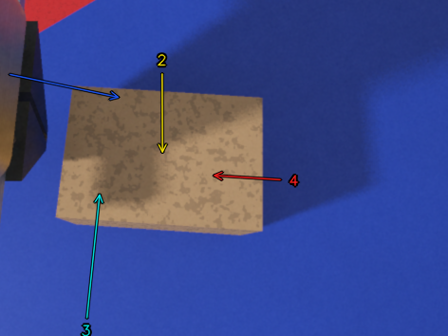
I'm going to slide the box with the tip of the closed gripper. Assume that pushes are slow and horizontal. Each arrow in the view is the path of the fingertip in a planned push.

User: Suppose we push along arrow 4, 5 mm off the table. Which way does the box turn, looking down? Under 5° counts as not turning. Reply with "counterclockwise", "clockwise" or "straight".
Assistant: straight
